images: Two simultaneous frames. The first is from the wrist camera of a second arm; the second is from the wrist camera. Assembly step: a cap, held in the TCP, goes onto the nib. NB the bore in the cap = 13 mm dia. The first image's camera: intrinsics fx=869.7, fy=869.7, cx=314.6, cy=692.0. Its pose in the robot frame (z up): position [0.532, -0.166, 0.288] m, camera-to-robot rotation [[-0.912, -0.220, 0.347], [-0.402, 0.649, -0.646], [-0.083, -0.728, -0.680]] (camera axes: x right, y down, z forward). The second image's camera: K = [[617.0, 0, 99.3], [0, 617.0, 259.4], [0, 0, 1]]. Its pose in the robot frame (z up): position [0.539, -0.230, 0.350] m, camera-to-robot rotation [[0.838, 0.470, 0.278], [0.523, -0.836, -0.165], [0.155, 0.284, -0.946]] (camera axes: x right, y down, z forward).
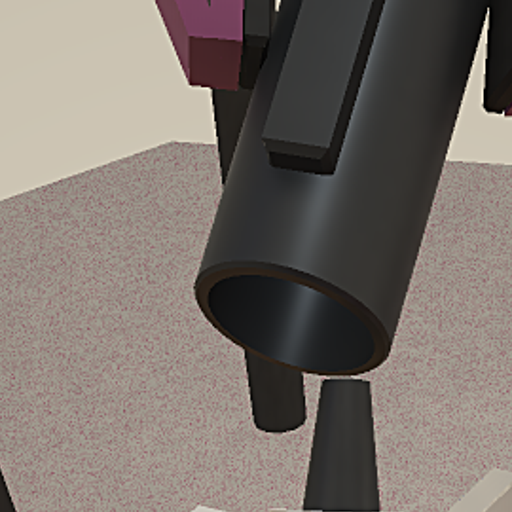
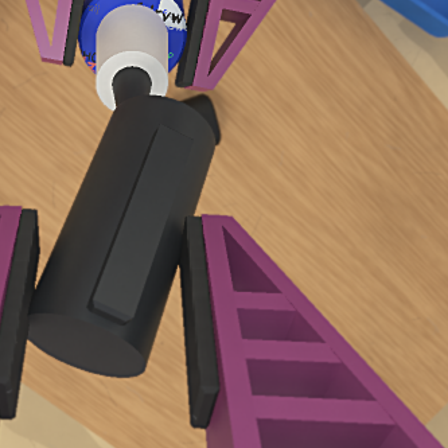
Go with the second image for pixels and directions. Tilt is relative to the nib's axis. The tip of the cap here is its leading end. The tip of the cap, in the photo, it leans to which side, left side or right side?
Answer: right
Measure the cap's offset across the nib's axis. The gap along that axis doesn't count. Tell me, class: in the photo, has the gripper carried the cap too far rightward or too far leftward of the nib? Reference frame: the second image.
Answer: It has carried it too far rightward.
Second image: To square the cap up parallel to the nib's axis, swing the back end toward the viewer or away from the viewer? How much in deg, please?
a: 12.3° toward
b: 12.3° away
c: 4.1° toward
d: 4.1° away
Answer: a
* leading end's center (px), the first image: (291, 327)
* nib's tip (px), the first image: (345, 381)
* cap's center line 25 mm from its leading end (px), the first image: (380, 24)
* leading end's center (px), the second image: (162, 135)
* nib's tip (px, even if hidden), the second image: (131, 119)
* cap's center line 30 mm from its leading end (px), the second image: (92, 319)
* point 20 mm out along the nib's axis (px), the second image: (131, 211)
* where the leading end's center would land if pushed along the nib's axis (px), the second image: (161, 120)
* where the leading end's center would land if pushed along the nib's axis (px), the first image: (290, 378)
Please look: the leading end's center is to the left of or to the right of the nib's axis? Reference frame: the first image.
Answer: left
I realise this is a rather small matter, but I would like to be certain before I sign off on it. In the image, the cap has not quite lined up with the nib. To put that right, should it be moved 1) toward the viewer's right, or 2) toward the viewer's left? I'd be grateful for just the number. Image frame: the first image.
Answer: 1
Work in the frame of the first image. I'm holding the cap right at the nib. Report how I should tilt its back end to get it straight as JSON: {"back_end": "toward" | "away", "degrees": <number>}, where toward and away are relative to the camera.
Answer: {"back_end": "toward", "degrees": 16.0}
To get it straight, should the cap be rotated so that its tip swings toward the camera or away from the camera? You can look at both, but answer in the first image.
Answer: Away from the camera
